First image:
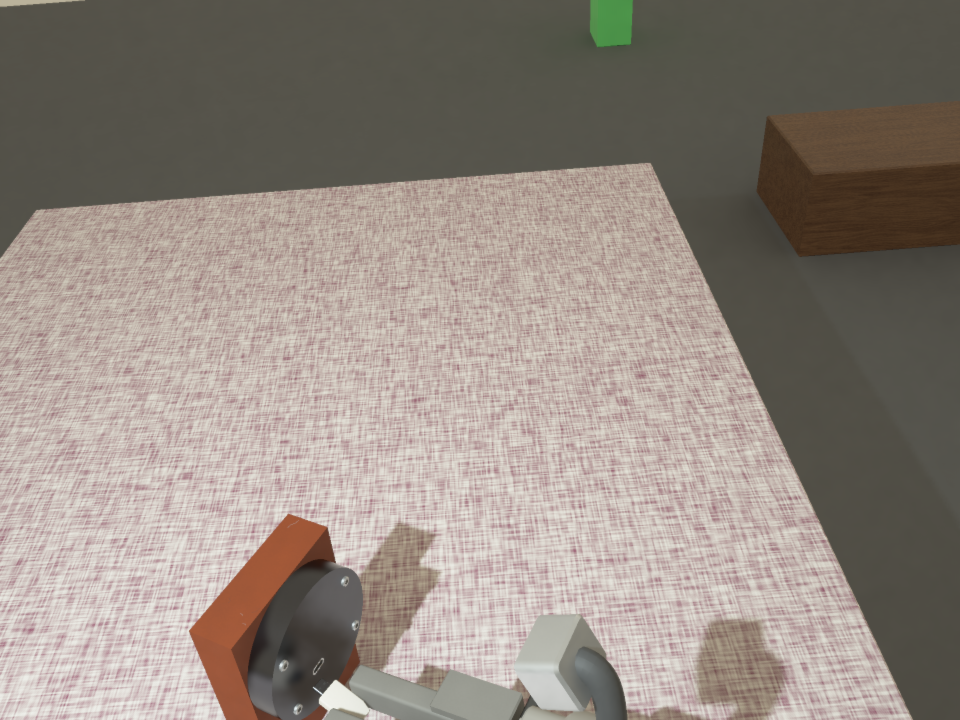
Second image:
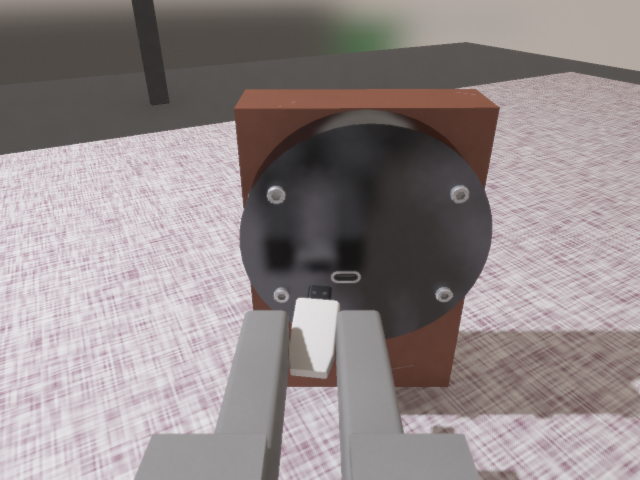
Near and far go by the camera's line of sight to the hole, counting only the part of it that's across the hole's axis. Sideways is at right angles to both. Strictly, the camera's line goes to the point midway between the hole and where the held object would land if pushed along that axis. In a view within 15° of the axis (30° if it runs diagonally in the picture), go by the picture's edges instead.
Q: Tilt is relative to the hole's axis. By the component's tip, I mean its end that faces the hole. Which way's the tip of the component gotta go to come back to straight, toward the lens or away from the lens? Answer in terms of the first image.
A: Away

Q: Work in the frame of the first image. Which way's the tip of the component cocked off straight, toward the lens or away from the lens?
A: Toward

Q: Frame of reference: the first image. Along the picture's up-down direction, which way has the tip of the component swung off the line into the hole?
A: Upward

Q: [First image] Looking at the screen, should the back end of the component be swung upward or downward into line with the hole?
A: upward

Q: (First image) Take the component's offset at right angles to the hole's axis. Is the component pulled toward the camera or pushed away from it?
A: pulled

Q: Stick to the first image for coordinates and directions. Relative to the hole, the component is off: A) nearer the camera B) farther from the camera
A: A

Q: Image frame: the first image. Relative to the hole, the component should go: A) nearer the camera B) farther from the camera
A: B

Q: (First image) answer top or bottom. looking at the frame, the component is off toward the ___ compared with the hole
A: bottom

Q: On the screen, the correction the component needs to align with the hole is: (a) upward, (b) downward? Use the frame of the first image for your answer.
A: (a) upward
